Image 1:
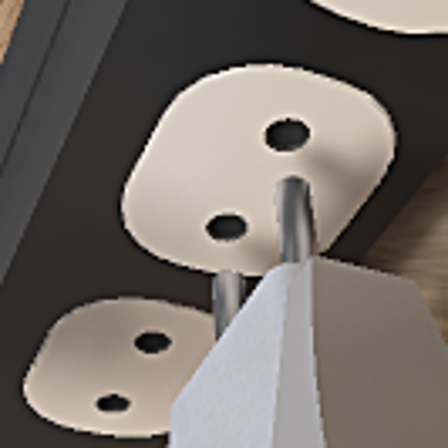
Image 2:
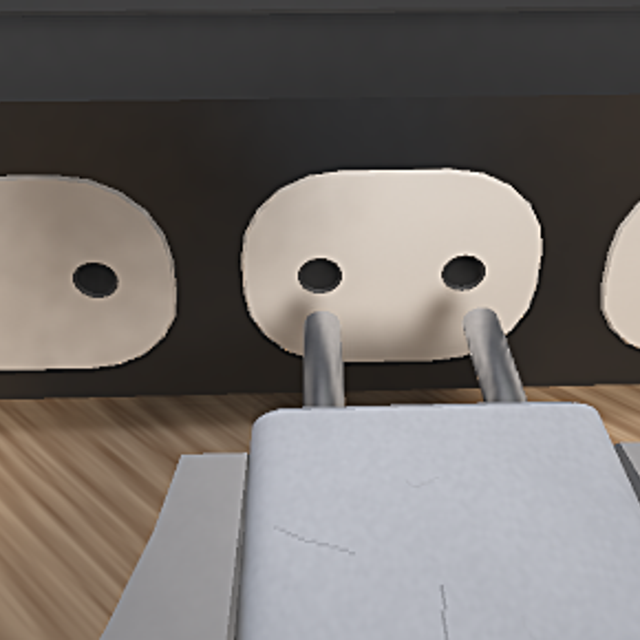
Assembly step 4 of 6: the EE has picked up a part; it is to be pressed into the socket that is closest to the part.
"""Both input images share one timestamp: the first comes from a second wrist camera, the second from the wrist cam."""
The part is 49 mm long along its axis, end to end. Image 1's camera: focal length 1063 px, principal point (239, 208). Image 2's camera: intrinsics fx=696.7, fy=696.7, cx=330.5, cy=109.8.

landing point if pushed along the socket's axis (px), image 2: (392, 272)
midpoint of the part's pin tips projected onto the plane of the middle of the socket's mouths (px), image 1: (253, 182)
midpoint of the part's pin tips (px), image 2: (400, 320)
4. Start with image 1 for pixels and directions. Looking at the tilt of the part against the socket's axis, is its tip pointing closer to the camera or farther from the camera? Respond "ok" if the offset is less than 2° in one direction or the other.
ok
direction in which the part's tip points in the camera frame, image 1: [-0.06, -0.74, 0.67]
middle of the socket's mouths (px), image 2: (391, 274)
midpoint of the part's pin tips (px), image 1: (258, 233)
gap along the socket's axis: 8.9 mm
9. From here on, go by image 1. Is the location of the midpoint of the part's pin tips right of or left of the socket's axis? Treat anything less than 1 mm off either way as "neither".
neither
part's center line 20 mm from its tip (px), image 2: (426, 469)
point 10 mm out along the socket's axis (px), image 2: (401, 329)
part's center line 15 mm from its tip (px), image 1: (267, 330)
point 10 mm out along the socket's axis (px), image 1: (260, 241)
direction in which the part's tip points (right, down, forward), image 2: [-0.03, -0.43, 0.90]
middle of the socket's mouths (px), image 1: (255, 183)
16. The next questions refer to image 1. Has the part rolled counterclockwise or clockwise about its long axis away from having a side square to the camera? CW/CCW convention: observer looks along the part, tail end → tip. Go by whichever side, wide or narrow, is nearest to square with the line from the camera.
clockwise
